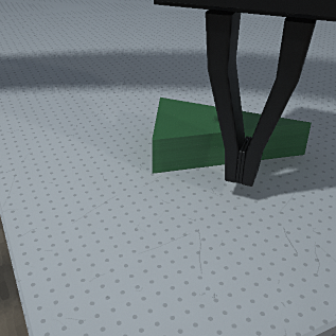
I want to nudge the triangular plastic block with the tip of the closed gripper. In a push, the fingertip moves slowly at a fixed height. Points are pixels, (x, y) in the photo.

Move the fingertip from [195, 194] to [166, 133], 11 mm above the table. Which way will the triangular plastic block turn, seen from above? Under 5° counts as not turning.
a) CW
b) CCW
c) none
a
